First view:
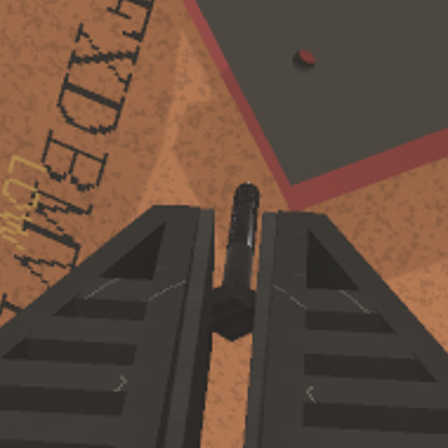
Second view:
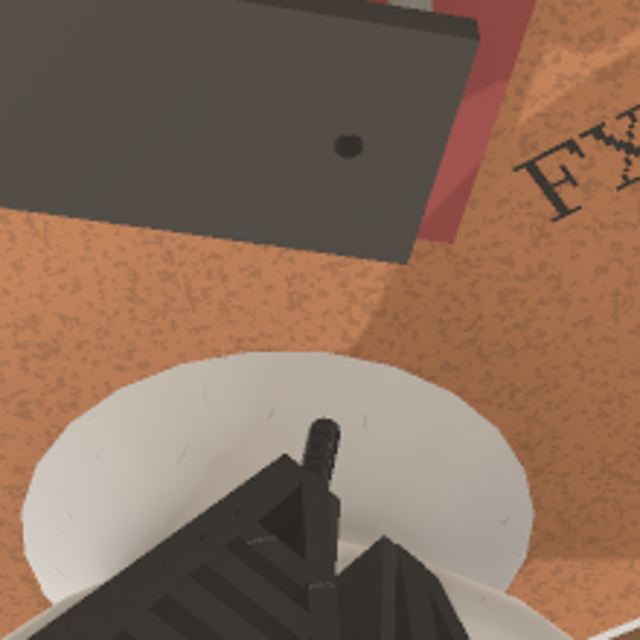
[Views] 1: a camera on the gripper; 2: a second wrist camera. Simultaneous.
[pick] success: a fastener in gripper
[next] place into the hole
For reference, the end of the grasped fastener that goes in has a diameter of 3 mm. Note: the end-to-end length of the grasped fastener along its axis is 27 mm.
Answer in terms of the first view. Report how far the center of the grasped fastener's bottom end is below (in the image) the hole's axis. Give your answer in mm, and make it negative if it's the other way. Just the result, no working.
-1.0
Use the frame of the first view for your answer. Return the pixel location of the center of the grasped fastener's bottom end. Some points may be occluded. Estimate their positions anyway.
(247, 194)
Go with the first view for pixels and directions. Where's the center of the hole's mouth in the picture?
(303, 61)
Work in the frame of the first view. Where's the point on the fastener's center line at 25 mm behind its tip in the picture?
(233, 307)
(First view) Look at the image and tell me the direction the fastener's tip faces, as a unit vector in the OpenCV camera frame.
[0.04, -0.24, 0.97]
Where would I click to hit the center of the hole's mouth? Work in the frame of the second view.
(348, 146)
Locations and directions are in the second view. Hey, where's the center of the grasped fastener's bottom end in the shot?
(325, 430)
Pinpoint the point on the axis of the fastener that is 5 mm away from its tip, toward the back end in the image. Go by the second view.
(317, 465)
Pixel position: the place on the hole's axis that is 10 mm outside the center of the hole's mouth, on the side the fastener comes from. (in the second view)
(352, 202)
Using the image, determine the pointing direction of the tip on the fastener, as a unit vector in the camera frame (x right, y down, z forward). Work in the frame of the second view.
[0.14, -0.48, 0.87]
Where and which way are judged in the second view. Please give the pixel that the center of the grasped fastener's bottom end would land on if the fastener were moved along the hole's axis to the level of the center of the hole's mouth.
(311, 131)
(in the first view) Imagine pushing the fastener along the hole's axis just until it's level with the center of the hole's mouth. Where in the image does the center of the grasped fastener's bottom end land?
(334, 57)
